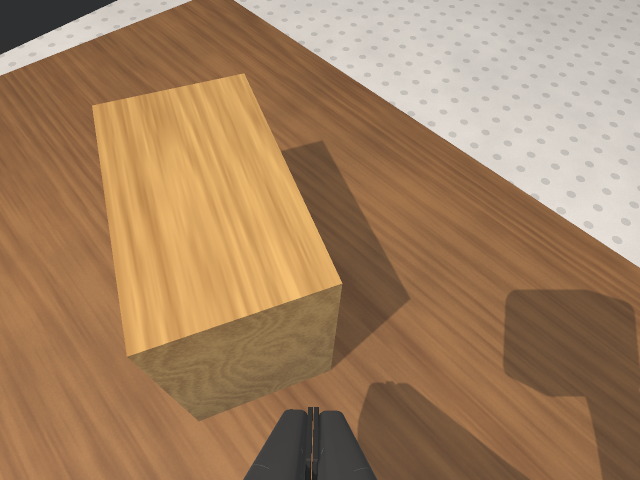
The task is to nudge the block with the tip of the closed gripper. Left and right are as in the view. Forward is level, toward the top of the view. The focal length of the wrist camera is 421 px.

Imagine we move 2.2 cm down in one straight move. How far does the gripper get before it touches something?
All the way
